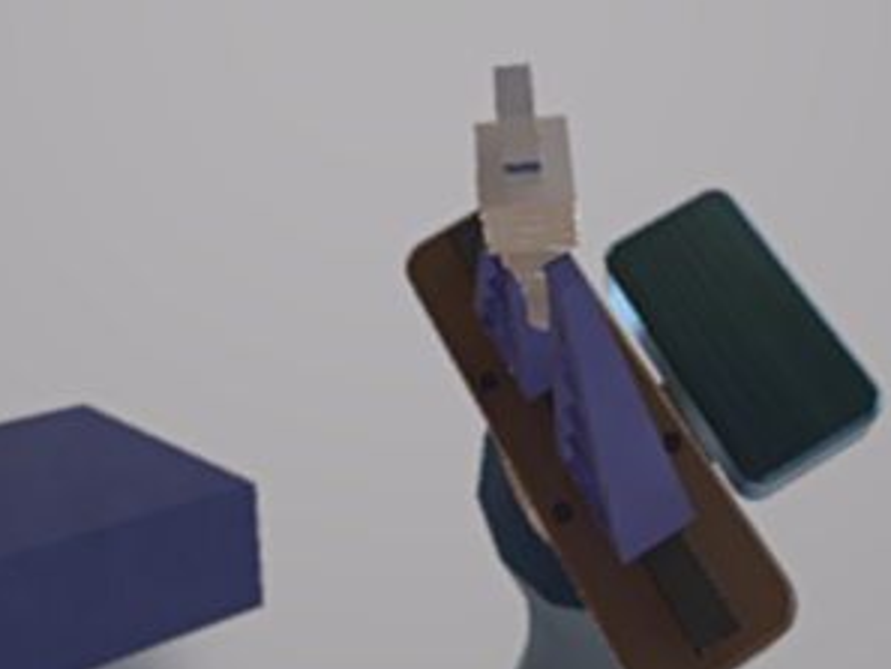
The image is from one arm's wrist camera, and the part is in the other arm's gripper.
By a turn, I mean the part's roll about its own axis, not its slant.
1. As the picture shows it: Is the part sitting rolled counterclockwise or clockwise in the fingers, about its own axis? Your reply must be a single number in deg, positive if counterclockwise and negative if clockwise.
-27
